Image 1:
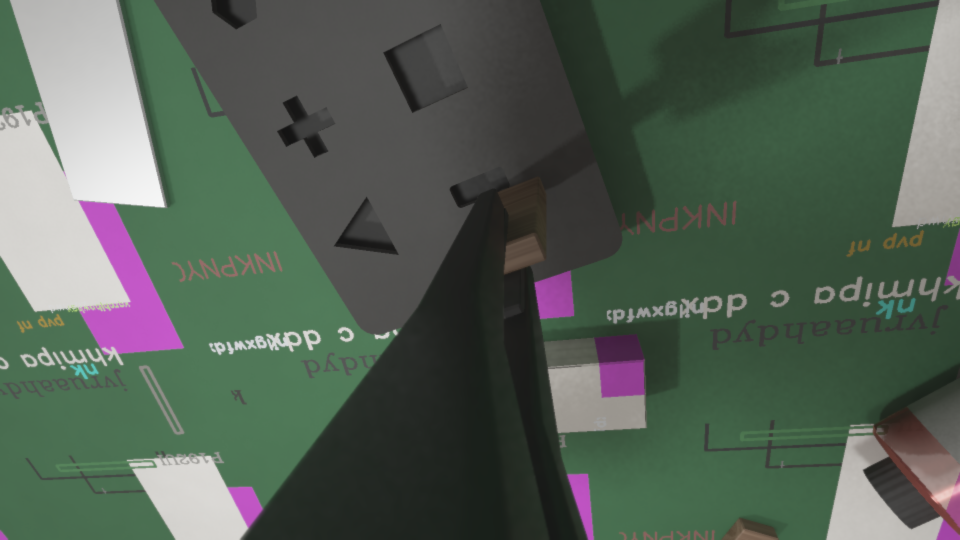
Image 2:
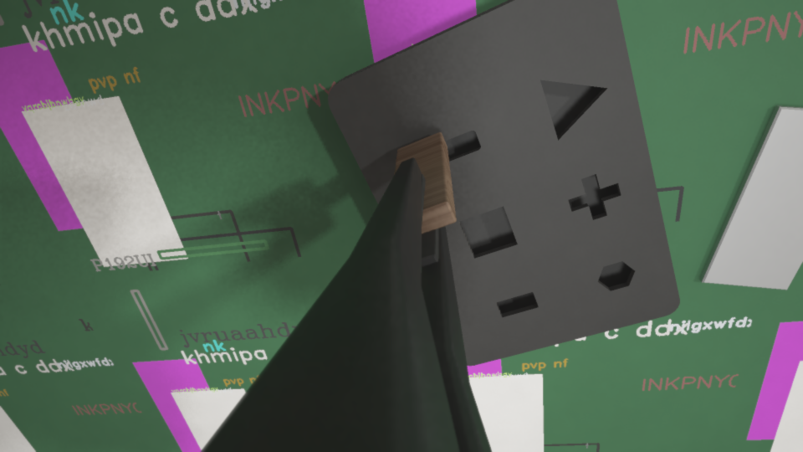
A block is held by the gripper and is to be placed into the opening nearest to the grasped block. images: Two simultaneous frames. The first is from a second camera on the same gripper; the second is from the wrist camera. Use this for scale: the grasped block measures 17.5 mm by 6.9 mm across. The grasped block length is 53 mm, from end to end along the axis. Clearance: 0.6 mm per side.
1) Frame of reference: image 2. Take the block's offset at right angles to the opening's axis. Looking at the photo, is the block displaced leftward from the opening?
Yes
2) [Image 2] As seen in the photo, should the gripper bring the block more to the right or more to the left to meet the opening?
It should bring it more to the right.
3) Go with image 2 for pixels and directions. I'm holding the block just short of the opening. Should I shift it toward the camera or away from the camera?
I should shift it away from the camera.
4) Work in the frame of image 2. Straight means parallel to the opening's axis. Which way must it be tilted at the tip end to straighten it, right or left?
right
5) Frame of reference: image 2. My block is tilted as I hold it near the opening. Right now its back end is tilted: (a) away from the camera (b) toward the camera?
a
